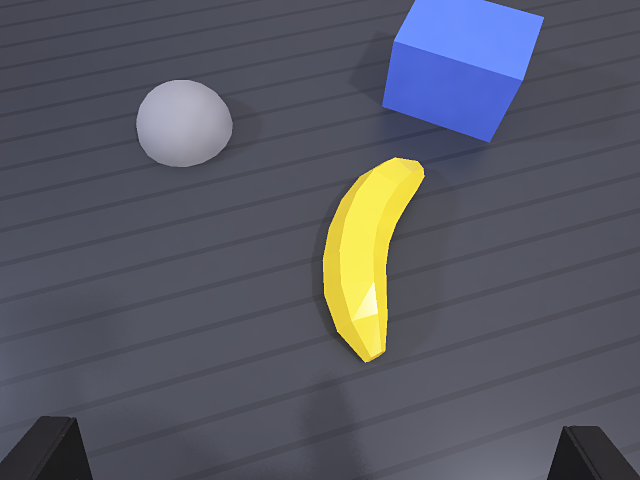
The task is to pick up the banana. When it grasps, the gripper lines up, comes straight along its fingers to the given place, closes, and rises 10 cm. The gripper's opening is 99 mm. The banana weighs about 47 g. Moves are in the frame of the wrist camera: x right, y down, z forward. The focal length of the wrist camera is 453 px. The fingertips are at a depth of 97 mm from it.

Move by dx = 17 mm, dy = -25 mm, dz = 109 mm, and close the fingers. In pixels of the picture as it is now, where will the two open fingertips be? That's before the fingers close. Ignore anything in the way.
(248, 287) and (465, 291)

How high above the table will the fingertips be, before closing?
14 mm

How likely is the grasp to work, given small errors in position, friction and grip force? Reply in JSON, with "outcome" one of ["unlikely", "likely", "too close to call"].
{"outcome": "likely"}

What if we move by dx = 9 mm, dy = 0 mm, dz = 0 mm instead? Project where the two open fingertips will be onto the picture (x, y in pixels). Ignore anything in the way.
(130, 458) and (592, 467)

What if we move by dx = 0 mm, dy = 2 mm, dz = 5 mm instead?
(99, 457) and (538, 465)

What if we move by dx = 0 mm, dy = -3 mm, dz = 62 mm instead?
(177, 366) and (460, 371)
